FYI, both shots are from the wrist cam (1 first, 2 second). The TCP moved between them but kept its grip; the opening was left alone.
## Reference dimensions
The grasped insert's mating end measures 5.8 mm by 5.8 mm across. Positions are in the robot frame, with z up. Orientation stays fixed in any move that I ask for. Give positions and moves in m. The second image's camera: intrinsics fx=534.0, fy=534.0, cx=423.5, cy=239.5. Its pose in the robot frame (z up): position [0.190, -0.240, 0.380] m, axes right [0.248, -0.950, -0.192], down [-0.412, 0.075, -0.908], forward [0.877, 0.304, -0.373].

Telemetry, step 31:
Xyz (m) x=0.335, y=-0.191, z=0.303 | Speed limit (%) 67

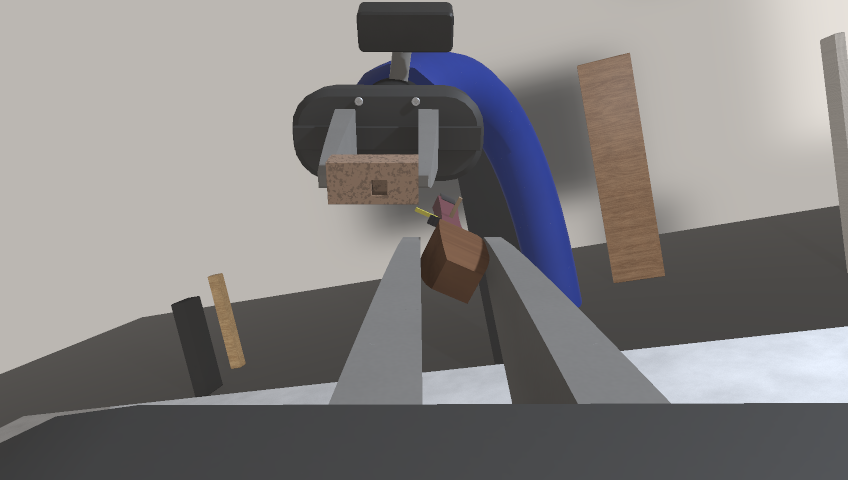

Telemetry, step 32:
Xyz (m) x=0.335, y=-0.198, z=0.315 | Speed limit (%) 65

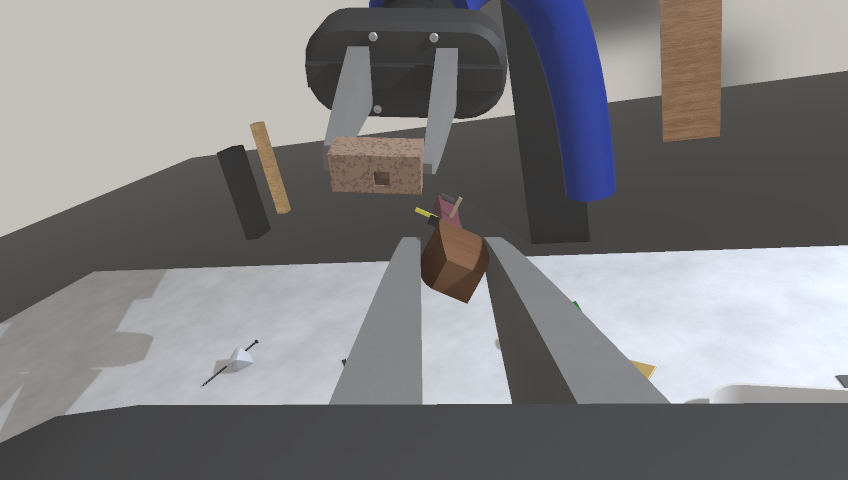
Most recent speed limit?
65%
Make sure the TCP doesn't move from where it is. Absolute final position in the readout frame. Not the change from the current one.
x=0.335, y=-0.198, z=0.315
